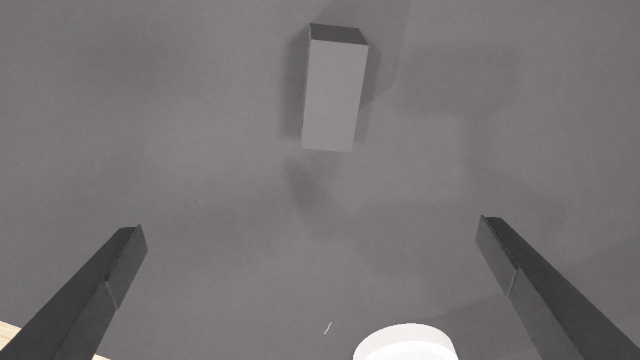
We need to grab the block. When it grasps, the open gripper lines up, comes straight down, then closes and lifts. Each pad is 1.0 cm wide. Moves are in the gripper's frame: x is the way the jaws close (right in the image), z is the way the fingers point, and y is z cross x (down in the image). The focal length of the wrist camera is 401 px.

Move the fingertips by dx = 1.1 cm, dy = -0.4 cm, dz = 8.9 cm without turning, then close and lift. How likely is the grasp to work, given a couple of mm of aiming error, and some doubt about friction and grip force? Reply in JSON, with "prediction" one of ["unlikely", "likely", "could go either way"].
{"prediction": "could go either way"}
